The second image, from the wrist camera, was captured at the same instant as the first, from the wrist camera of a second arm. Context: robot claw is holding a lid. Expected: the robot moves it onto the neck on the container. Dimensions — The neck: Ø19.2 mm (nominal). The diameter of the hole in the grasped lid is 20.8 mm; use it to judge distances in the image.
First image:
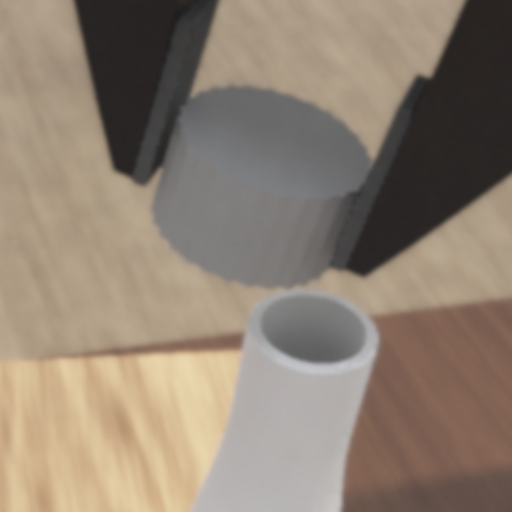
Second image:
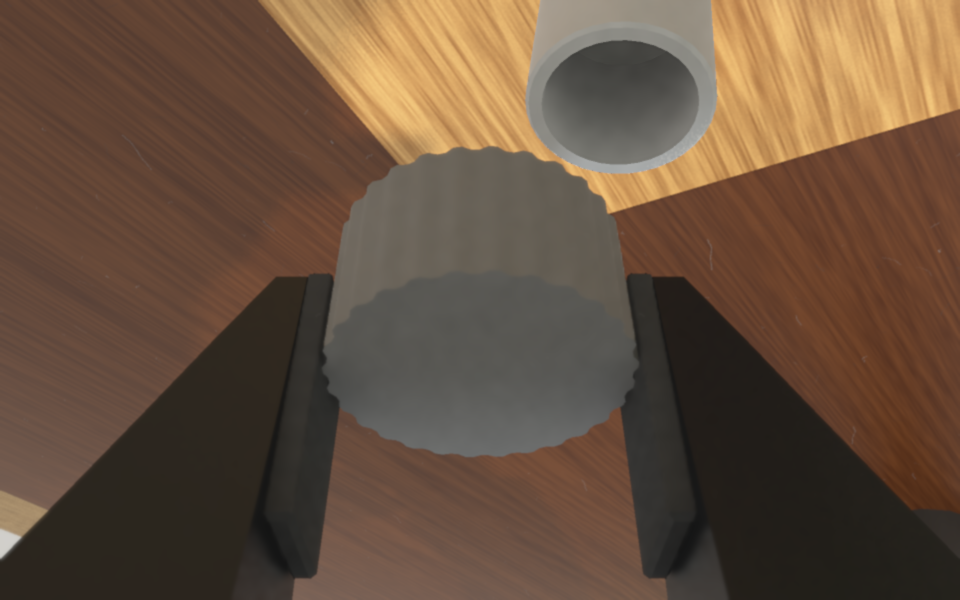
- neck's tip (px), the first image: (313, 328)
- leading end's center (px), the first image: (243, 228)
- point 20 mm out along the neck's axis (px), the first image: (341, 215)
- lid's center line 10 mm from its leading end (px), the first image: (266, 166)
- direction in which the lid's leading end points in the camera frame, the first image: [-0.20, 0.67, 0.71]
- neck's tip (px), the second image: (618, 107)
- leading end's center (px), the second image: (480, 256)
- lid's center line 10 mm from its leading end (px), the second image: (480, 339)
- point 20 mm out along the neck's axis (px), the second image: (611, 256)
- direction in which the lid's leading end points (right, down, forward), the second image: [0.00, -0.75, 0.66]
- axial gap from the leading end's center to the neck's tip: 17 mm
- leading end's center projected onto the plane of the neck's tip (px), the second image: (501, 136)
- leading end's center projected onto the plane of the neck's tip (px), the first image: (225, 324)
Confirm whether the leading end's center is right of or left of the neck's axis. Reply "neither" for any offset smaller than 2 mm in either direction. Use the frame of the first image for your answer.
left
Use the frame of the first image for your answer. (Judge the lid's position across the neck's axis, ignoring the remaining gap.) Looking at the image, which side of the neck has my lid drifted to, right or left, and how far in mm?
Left, 13 mm
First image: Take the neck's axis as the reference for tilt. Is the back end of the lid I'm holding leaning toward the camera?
No.
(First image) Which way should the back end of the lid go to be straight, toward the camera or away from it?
Toward the camera, by 3°.
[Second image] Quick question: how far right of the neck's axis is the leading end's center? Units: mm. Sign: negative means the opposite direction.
-12
